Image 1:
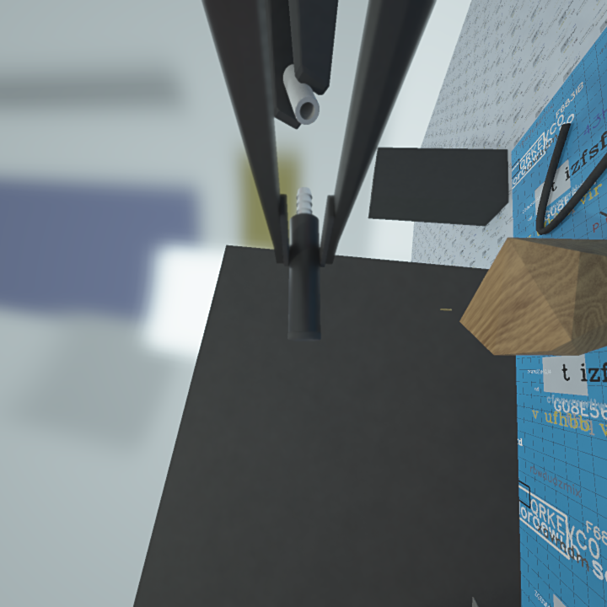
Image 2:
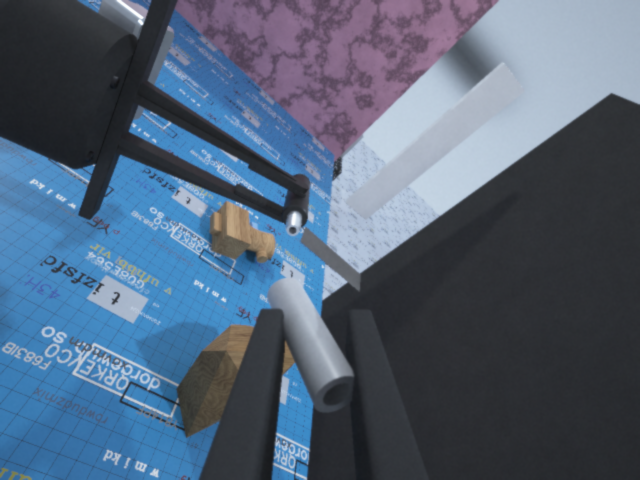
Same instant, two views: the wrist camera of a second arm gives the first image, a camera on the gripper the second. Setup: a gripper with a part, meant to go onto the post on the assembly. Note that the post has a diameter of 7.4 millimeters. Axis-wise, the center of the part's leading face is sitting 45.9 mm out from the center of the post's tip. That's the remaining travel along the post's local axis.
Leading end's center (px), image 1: (307, 111)
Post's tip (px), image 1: (304, 191)
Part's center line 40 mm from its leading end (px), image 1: (294, 80)
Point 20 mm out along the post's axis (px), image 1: (304, 153)
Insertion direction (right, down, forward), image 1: [0.00, 0.98, -0.21]
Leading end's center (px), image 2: (284, 292)
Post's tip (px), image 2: (292, 230)
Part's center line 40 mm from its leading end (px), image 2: (331, 383)
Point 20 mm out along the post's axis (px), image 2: (289, 251)
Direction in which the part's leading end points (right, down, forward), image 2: [-0.37, -0.47, 0.80]
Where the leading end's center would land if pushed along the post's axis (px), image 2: (292, 234)
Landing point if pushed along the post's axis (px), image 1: (307, 192)

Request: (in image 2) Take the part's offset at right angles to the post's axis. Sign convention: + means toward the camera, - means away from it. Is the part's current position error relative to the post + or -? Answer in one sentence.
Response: The error is -.

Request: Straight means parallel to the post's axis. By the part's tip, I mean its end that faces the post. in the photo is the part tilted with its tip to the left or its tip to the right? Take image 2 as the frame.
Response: left

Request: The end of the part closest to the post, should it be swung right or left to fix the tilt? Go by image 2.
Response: It should be swung right.
